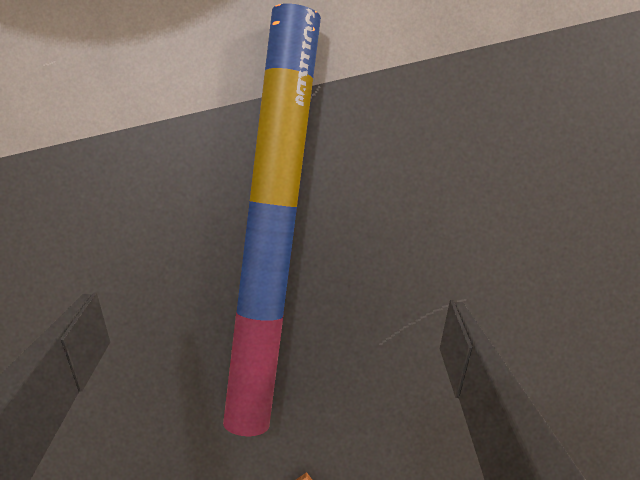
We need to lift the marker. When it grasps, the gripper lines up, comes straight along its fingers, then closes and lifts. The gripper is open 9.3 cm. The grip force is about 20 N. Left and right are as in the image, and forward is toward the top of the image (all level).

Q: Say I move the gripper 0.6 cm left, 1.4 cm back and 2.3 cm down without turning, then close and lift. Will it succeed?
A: No

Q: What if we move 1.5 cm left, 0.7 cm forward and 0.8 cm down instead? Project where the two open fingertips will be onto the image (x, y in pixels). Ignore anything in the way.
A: (61, 286) and (385, 293)
